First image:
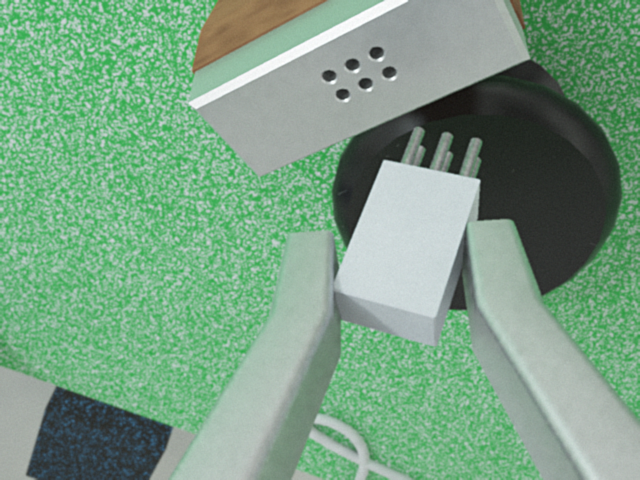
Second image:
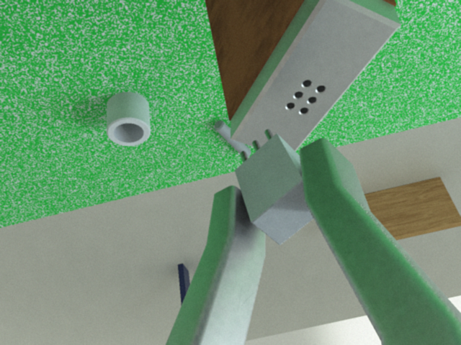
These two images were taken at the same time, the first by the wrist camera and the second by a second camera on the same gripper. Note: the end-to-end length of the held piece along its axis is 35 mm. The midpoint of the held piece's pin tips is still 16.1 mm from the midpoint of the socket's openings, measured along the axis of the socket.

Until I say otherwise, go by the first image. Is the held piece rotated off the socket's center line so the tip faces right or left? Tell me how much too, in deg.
21° right
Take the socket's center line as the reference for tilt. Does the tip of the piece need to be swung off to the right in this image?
No.
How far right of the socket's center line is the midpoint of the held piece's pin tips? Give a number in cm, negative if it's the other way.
1.50
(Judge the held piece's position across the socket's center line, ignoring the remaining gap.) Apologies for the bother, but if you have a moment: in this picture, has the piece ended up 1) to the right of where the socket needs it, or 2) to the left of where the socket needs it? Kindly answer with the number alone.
1
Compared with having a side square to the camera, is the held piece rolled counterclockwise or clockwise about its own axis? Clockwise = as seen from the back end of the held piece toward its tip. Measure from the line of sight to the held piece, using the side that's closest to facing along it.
Counterclockwise
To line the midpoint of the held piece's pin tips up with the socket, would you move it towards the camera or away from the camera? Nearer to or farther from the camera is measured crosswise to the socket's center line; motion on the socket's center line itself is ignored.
Towards
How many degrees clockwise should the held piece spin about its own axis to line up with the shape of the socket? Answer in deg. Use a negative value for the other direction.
-25
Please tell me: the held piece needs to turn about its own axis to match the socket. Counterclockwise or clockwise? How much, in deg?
25° counterclockwise
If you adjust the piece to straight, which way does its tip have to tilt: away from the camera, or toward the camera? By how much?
Away from the camera, 8 degrees
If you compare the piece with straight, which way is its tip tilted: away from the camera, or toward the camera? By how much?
Toward the camera, 8 degrees
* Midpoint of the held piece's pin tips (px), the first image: (447, 145)
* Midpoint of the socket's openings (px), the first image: (359, 75)
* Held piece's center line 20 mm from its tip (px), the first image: (414, 238)
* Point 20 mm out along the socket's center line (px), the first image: (360, 148)
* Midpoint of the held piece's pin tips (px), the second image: (260, 148)
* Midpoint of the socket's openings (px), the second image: (305, 98)
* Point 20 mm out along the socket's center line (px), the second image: (311, 143)
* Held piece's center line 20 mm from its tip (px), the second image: (275, 181)
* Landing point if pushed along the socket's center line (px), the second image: (259, 112)
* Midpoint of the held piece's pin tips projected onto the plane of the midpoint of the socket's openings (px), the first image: (439, 88)
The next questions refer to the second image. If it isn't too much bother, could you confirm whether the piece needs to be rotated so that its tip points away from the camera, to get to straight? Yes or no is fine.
No
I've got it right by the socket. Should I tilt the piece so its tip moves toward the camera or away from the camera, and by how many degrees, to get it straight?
Tip toward the camera, 18°
